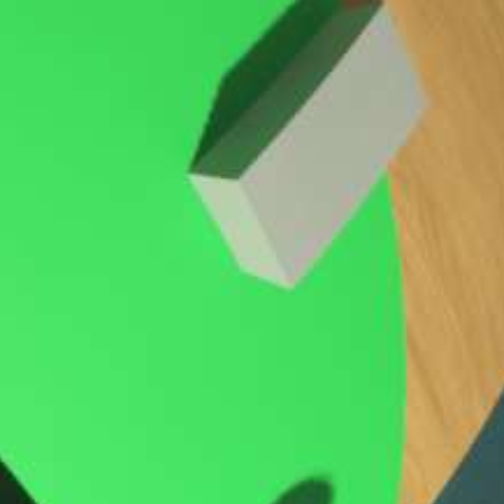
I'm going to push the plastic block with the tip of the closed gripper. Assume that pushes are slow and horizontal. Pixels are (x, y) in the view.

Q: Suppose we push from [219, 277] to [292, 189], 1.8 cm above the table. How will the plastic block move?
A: It slides along with almost no turn.

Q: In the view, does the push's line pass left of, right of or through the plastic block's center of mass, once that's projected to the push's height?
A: Through it

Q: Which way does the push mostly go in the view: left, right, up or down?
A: up
